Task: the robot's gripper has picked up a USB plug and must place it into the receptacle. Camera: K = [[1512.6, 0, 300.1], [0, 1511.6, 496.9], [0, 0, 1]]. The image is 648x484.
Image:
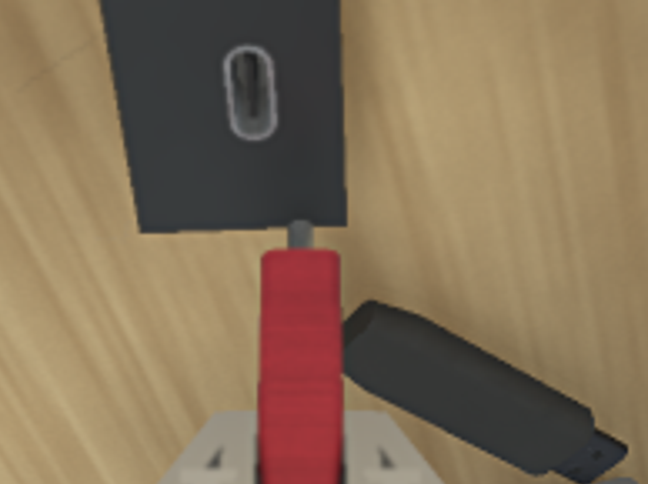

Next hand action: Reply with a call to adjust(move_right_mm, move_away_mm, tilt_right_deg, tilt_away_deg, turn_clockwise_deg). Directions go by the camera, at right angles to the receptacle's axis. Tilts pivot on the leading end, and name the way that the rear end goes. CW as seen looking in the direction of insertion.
adjust(-4.9, -17.2, 0, 0, -3)
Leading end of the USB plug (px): (300, 250)
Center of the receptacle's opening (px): (250, 94)
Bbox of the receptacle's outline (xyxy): [229, 50, 271, 135]
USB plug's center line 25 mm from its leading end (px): (300, 445)
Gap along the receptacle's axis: 1.3 mm
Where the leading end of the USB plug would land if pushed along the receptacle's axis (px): (300, 241)
